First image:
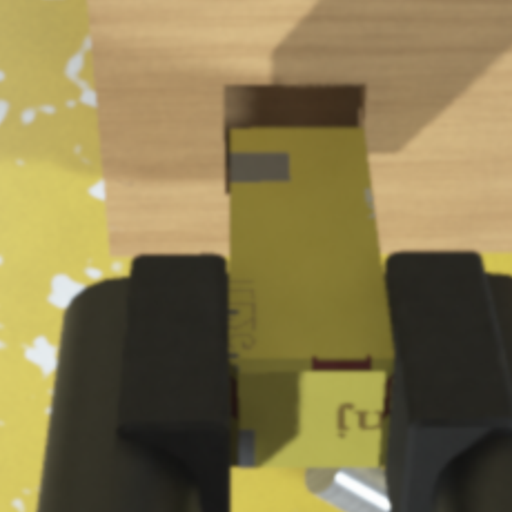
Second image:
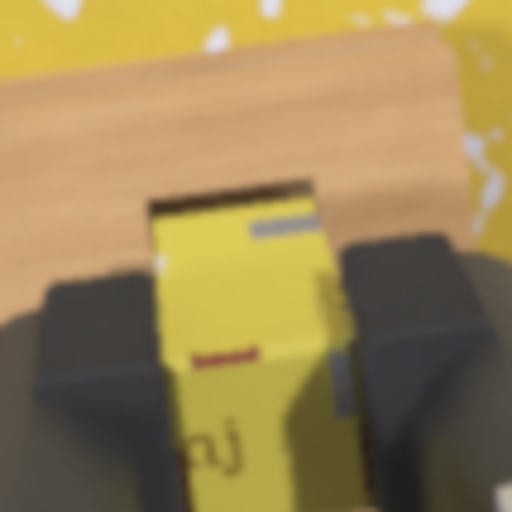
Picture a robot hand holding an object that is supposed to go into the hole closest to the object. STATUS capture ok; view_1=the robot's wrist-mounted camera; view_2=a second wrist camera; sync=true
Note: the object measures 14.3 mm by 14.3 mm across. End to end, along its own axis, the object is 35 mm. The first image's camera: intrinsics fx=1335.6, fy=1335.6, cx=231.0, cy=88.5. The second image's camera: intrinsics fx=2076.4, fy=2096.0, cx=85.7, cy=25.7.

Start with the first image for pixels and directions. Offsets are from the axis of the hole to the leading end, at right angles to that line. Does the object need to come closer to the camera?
Yes.
